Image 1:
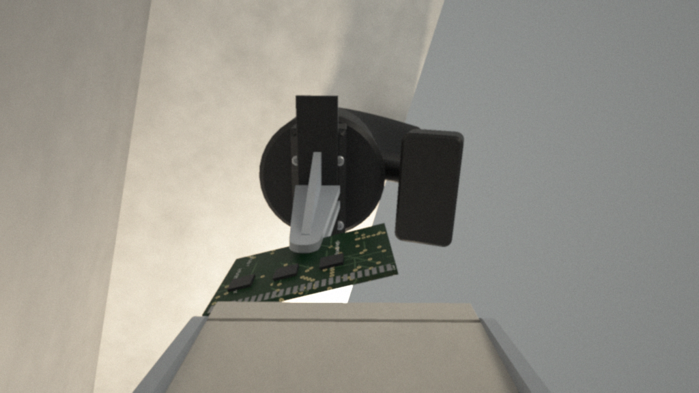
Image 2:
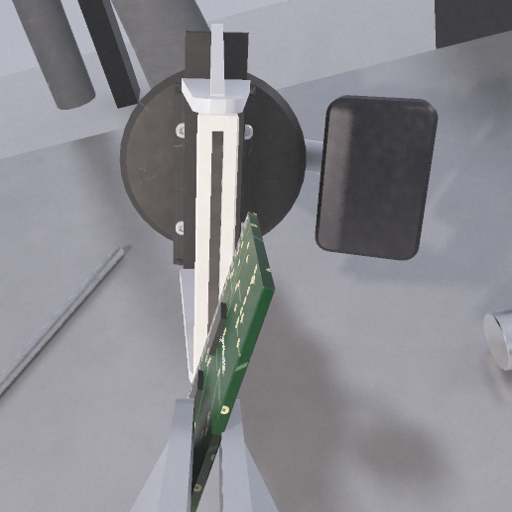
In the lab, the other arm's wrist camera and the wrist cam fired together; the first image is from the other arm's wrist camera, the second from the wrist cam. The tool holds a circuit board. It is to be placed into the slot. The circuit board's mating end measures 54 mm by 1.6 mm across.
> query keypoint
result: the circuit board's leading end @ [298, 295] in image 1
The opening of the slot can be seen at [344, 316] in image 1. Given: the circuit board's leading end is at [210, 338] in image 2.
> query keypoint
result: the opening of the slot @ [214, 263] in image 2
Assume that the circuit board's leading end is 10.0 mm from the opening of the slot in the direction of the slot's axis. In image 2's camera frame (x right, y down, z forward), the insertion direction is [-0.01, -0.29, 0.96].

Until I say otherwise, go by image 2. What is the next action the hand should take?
Turn the circuit board 15° counterclockwise, as seen from its rear end. Shift the circuit board 0.8 mm right and 12.1 mm toward the camera. Then slide it straight in.
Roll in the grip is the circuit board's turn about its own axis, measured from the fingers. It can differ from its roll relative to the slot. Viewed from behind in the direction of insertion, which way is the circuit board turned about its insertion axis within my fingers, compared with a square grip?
Clockwise
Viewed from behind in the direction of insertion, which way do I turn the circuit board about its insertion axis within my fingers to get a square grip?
Anticlockwise
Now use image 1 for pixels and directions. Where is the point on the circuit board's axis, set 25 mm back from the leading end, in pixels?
[307, 254]
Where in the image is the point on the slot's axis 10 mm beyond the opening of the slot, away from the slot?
[344, 294]
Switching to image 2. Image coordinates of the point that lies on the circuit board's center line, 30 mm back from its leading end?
[208, 437]
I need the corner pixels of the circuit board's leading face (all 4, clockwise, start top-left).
[246, 214], [255, 216], [179, 446], [171, 444]
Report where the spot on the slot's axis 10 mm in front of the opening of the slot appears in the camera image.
[214, 281]
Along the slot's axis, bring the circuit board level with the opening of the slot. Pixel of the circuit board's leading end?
[210, 315]
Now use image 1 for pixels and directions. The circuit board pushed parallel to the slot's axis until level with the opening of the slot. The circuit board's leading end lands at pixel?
[293, 317]
